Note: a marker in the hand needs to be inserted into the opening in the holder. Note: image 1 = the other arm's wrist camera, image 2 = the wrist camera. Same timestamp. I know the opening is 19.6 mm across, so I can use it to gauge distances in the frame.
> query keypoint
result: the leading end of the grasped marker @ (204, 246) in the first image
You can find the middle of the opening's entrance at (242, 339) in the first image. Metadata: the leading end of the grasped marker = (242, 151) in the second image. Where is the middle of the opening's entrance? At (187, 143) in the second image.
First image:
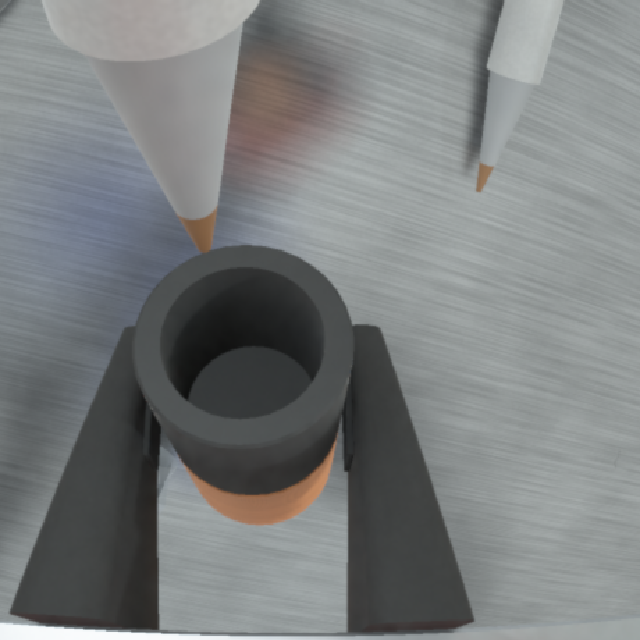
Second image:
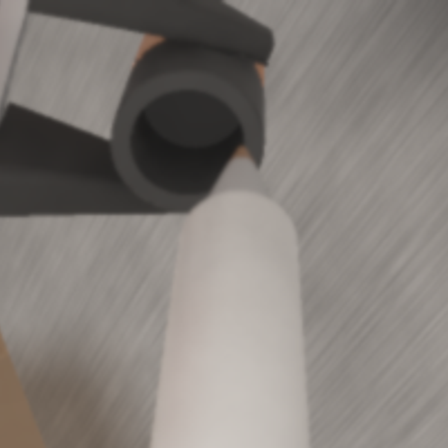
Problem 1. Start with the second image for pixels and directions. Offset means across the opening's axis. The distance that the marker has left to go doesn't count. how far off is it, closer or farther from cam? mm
closer, 2.0 mm
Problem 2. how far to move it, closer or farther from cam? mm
farther, 2.0 mm
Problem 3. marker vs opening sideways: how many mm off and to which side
9.3 mm, right
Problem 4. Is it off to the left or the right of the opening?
right
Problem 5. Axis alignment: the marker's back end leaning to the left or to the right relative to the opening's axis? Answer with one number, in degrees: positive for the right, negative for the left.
0.0
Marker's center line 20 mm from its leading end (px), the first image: (182, 135)
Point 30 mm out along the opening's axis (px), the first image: (219, 190)
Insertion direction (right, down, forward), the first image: [0.00, 0.36, 0.93]
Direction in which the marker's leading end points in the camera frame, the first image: [0.00, 0.36, 0.93]
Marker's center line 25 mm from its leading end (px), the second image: (239, 209)
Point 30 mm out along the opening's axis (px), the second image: (176, 210)
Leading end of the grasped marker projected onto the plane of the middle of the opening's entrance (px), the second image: (242, 137)
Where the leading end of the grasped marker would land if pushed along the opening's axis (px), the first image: (210, 276)
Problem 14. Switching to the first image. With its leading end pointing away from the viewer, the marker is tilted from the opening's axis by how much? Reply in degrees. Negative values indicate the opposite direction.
0.0
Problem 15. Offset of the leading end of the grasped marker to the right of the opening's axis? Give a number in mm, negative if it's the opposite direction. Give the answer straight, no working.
-2.3
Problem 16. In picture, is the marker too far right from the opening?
No
